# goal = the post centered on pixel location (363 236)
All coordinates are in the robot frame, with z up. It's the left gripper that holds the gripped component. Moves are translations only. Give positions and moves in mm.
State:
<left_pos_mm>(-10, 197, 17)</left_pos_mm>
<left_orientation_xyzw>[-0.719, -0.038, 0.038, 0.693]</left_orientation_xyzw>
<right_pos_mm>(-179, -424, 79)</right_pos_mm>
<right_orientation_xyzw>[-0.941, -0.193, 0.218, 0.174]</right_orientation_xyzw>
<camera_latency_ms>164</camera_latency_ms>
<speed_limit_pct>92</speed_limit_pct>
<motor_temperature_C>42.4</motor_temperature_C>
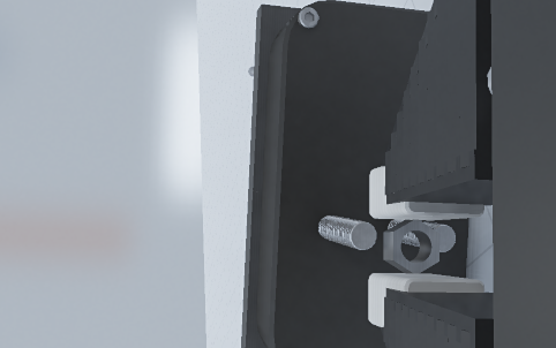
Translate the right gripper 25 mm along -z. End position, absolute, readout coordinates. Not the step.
(-179, -424, 54)
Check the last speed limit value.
92%
